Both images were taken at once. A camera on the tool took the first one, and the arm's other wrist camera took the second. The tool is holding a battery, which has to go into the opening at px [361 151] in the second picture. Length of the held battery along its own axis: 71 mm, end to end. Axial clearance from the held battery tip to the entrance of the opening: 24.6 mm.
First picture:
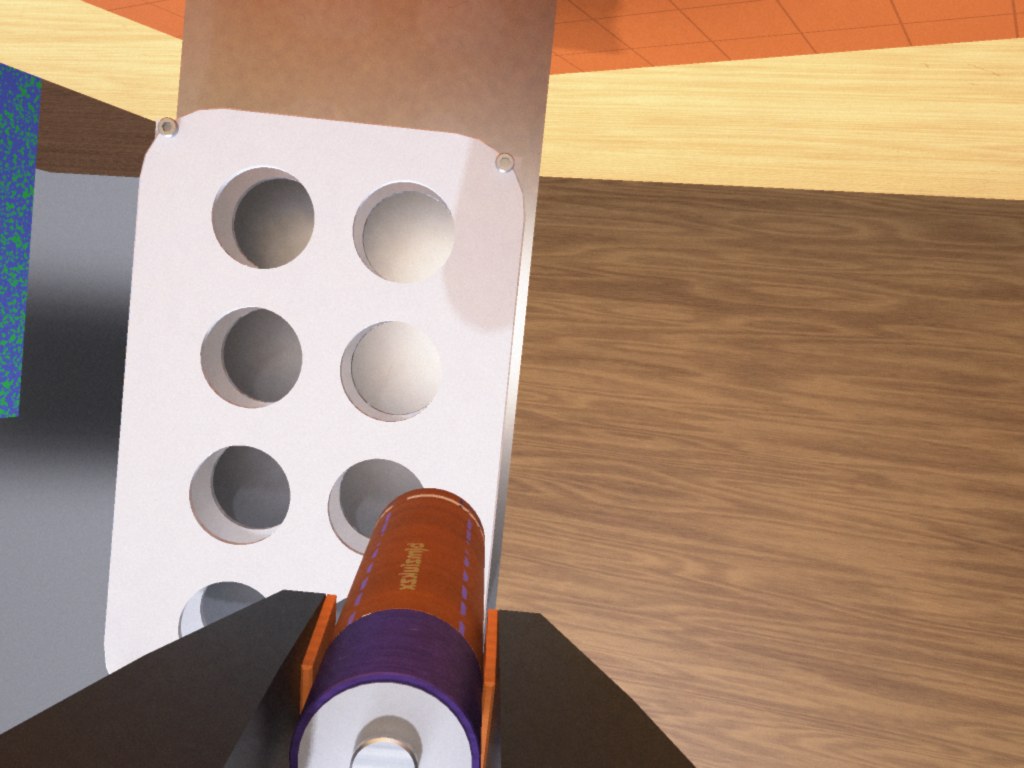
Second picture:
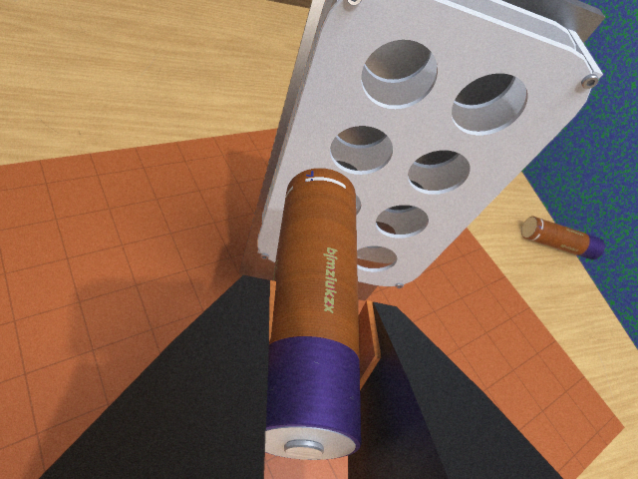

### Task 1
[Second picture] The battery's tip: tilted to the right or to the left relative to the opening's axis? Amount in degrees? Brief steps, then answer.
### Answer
Tip at (321, 195)
50 mm back along its center line: (310, 346)
If it were straight, that would be at (307, 356)
The difference has a component of 4.4 px to the right
At about 4.47 px/mm, that's 4.4 / 4.47 = 1.0 mm
Its tail end leans asin(1.0 / 50) = 1° that way, so its tip points to the left
Answer: Left, 1 degree

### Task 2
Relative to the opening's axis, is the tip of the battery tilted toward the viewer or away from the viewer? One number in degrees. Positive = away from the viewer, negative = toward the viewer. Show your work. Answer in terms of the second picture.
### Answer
If it were straight, the battery would be seen about 47° from end-on
It's seen about 41° from end-on
Its tail end leans 47 - 41 = 6° toward the viewer, so its tip points away from the viewer
Answer: 6

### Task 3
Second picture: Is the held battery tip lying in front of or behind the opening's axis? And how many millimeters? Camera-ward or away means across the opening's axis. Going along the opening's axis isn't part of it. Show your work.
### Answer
The second picture: tip at (321, 195), opening at (361, 151)
The first picture: tip at (429, 541), opening at (378, 508)
Let g be the gap along the axis, d the offset away from the second picture's camera, and s the offset to the right in the second picture
s ≈ -12.3 mm
In the second picture it looks 12.7 mm out along the axis: 0.65 g + 0.75 d + 0.05 s = 12.7
In the first picture it looks 0.2 mm out along the axis: 0.24 g - 0.7 d + 0.67 s = 0.2
Solving: g = 24.6 mm, d = -3.6 mm
Answer: In front, 3.6 mm
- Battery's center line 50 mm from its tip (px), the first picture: (403, 672)
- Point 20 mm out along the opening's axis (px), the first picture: (364, 530)
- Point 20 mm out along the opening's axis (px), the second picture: (360, 194)
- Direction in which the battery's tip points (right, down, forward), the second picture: [0.04, -0.73, 0.68]
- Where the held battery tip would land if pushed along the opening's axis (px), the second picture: (325, 141)
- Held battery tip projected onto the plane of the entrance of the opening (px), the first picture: (437, 513)

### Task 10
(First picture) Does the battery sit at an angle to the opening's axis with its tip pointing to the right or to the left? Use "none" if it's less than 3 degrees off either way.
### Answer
none

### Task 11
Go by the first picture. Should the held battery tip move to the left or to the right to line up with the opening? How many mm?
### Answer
Left, 12.8 mm
